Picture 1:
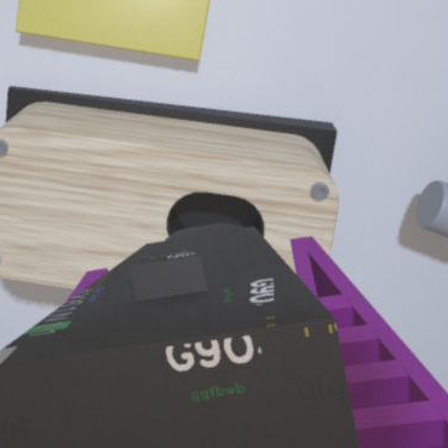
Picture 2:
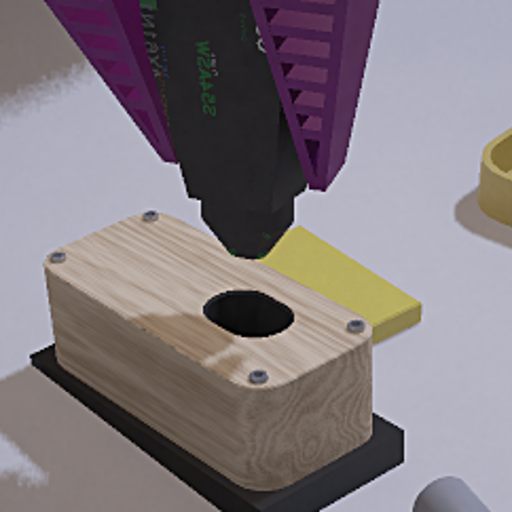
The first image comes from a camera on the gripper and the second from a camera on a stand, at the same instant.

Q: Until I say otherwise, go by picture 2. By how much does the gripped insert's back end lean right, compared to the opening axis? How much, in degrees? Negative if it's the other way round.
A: 1.6
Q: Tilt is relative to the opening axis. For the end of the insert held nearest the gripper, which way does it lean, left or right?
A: right
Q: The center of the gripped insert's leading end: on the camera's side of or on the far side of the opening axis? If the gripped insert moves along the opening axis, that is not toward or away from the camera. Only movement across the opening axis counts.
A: far side
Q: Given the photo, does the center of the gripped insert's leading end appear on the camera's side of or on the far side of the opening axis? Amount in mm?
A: 1.9 mm to the far side
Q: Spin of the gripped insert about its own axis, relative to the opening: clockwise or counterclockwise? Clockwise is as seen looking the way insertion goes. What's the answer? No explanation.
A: counterclockwise
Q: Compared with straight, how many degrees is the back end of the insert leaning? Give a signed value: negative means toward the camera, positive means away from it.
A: +5.2°
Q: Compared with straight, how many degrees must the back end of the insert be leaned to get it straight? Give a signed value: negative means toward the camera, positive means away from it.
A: -5.2°
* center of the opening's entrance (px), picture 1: (215, 227)
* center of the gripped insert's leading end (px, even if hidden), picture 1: (211, 247)
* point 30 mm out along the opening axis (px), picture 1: (213, 285)
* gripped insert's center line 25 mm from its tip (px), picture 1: (204, 292)
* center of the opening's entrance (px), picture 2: (248, 313)
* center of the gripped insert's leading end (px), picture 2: (248, 252)
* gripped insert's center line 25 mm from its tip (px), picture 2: (246, 154)
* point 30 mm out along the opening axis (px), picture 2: (242, 204)
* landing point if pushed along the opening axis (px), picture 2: (251, 308)
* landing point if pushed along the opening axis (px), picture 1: (212, 219)
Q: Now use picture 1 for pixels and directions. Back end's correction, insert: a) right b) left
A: a
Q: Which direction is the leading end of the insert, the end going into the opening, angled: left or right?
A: right
